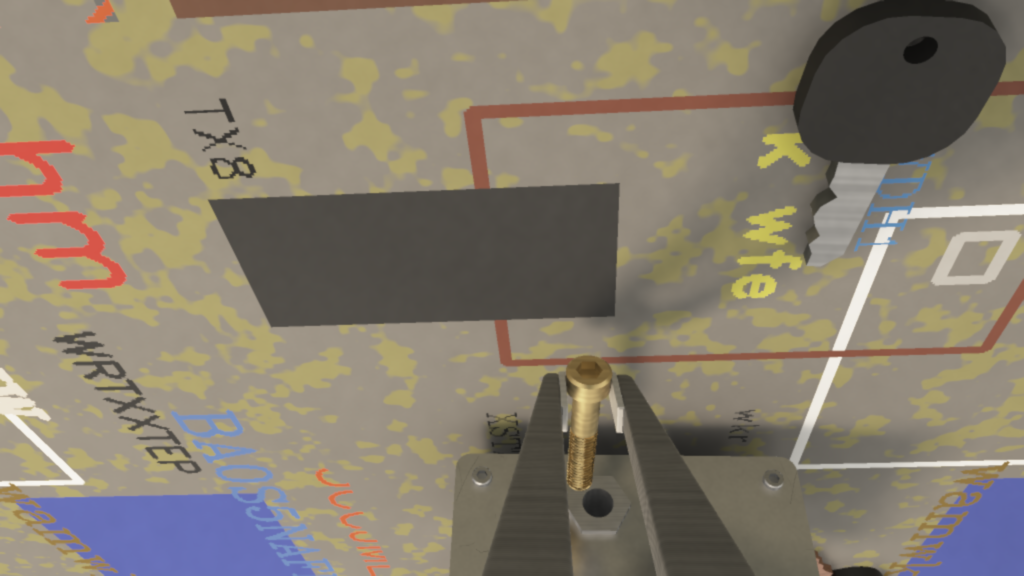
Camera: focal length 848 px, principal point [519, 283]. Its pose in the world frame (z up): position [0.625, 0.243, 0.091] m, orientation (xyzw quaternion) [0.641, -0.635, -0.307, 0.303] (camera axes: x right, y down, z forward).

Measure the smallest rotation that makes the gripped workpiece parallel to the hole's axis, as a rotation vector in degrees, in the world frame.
[0, -10, 0]
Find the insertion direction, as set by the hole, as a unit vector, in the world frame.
[-1.00, 0.00, 0.00]
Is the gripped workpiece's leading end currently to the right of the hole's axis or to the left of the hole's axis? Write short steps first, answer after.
Leading end at [579, 480], hole at [597, 502]
Gap along the axis ≈ 10.5 mm
Pushed straight in, it lands at [576, 504]
Its miss has a component of 21.3 px to the left
Scale that way ≈ 5.06 px/mm
Offset = 21.3 / 5.06 = 4.2 mm
Answer: left
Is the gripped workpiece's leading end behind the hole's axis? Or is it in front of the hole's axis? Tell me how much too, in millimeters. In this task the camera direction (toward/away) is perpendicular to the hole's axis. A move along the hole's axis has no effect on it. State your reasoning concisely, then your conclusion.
Leading end at [579, 480], hole at [597, 502]
Gap along the axis ≈ 10.5 mm
Pushed straight in, it lands at [576, 504]
Its miss has a component of 5.5 px toward the viewer
Scale that way ≈ 4.69 px/mm
Offset = 5.5 / 4.69 = 1.2 mm
Answer: in front, 1.2 mm
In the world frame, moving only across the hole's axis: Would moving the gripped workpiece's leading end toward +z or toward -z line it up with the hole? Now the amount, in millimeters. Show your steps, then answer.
Move to the right ≈ 4.2 mm, along [0.00, -0.98, 0.19]
Move away from the viewer ≈ 1.2 mm, along [0.00, -0.19, -0.98]
z: 4.2 × 0.19 + 1.2 × -0.98 = -0.4 mm
Answer: -z, 0.4 mm
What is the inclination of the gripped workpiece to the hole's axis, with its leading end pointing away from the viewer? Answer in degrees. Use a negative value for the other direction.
-10
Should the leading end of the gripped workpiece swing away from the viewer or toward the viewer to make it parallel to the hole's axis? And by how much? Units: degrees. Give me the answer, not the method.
away, 10°
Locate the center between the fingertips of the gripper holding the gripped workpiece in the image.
[586, 383]
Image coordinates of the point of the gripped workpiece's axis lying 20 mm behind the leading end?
[585, 411]
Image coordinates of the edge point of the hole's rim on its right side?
[613, 505]
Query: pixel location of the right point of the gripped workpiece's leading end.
[592, 482]
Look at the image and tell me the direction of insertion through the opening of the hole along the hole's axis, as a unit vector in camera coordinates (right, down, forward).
[-0.01, 0.63, 0.78]
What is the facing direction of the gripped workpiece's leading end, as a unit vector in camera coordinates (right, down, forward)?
[-0.01, 0.76, 0.66]
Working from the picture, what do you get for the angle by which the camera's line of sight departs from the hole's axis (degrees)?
25°
